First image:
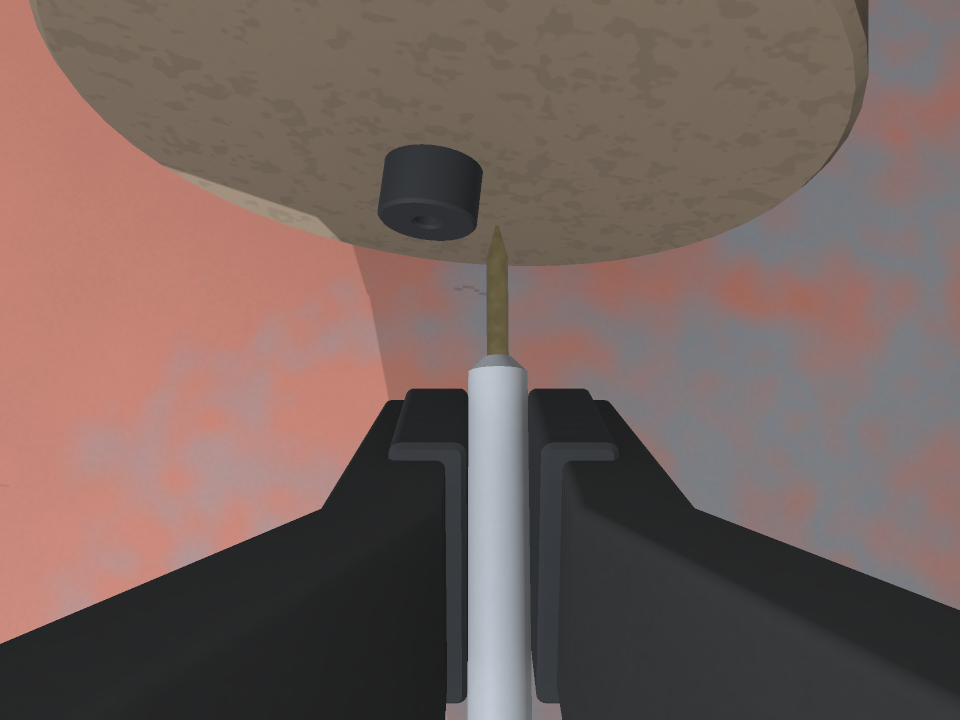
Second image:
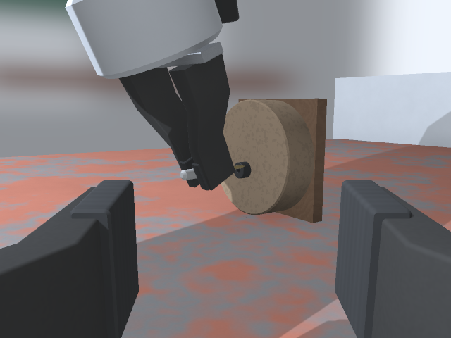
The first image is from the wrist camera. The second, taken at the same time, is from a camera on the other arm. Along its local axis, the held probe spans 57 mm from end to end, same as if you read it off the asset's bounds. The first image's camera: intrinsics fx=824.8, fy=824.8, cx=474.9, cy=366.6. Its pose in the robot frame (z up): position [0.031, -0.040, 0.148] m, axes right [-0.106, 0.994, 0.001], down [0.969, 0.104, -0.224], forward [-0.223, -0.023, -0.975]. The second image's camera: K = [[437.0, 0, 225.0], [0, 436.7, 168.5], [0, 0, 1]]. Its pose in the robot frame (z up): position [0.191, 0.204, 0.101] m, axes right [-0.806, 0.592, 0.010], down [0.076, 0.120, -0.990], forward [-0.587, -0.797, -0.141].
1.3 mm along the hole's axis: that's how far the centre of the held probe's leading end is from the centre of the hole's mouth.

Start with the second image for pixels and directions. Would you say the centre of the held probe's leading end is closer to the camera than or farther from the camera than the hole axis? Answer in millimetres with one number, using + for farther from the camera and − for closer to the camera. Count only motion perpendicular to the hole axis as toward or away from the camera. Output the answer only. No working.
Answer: -9.3

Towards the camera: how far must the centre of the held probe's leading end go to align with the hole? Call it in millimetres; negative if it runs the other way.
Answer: -9.3

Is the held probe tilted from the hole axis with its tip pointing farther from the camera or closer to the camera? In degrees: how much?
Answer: 6° farther

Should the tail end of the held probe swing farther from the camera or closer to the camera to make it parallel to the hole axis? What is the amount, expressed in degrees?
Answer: 6° farther

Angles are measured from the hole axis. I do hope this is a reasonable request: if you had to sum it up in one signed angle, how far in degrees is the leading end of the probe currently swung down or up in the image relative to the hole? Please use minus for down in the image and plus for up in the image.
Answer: +2°

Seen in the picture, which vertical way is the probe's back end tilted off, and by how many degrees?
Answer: Down, 2°
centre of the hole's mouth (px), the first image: x=426, y=222
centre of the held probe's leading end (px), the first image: x=497, y=225
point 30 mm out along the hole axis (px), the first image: x=395, y=466
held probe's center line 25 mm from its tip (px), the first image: x=498, y=439
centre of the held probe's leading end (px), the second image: x=244, y=166
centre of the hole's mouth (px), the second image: x=238, y=170
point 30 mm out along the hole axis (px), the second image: x=204, y=173
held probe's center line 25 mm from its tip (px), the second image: x=218, y=170
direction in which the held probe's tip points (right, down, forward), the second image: [0.74, -0.11, 0.67]
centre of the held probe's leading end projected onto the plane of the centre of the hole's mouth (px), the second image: x=245, y=166
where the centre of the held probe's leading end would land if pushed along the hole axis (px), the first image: x=498, y=215

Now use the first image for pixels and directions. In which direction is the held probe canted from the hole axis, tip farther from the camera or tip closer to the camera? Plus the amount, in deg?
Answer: 1° closer

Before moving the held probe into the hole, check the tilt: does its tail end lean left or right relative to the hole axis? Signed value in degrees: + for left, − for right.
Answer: -6
